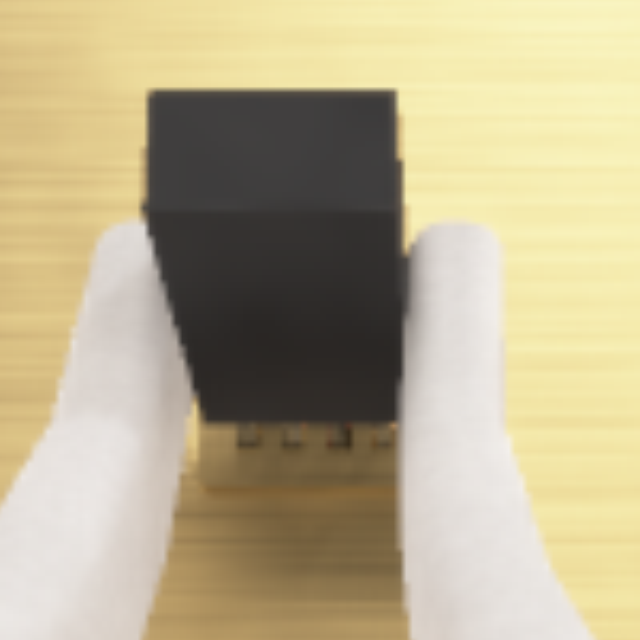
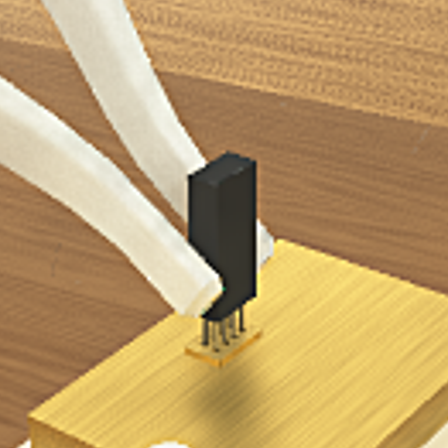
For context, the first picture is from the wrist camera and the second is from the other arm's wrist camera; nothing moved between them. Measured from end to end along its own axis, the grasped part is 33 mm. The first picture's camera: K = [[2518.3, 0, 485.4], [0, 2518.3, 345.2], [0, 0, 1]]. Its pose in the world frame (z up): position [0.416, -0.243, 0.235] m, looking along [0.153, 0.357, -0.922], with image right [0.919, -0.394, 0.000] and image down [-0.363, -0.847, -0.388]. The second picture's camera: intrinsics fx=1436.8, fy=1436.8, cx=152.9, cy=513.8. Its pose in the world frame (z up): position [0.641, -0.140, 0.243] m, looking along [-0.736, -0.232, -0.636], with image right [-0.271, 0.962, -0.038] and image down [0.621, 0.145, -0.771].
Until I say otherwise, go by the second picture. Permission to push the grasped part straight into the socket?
Yes. It's lined up and straight, so slide it straight in.
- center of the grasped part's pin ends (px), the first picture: (316, 416)
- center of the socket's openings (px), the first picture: (316, 416)
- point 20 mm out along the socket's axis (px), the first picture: (291, 269)
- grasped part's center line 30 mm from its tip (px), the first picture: (275, 177)
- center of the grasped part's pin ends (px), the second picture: (223, 336)
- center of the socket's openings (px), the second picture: (223, 337)
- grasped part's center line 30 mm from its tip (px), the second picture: (222, 183)
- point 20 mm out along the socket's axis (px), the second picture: (222, 237)
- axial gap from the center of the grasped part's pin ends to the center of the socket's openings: 0 mm
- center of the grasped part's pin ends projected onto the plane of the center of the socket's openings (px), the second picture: (223, 337)
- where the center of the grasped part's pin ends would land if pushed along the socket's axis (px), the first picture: (316, 416)
